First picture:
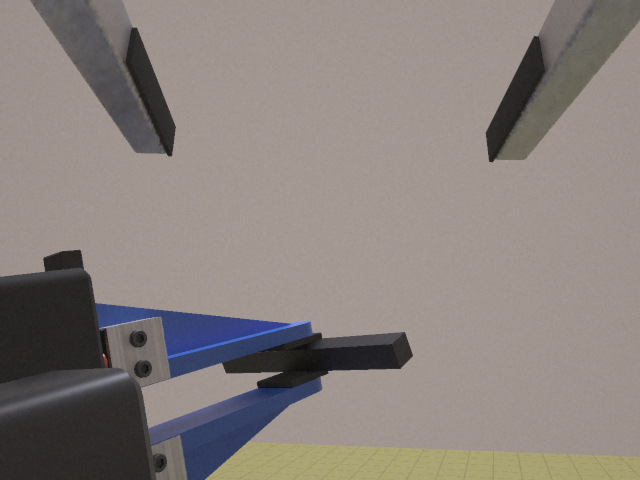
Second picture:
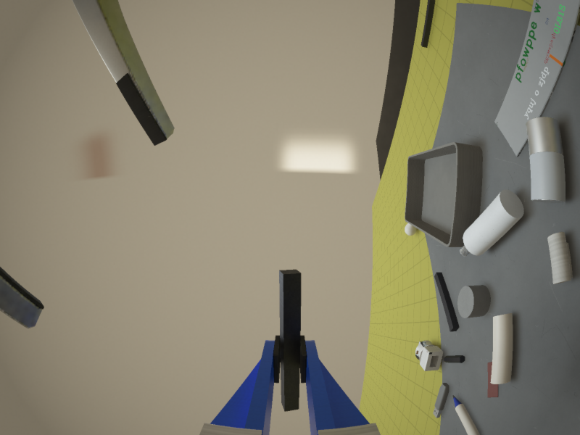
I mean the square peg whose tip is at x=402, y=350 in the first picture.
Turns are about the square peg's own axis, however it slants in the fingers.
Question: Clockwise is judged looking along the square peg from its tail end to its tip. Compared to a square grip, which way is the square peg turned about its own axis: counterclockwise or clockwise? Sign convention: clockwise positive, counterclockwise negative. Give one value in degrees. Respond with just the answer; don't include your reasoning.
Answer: 14.7

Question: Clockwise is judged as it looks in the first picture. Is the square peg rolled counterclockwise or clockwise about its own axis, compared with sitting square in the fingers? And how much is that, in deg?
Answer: 14.7° counterclockwise

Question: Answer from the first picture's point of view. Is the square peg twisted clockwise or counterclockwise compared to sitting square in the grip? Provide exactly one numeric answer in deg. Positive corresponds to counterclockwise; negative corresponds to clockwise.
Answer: 14.7

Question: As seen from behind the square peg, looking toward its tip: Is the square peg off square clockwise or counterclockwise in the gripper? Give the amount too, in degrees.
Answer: 14.7° clockwise
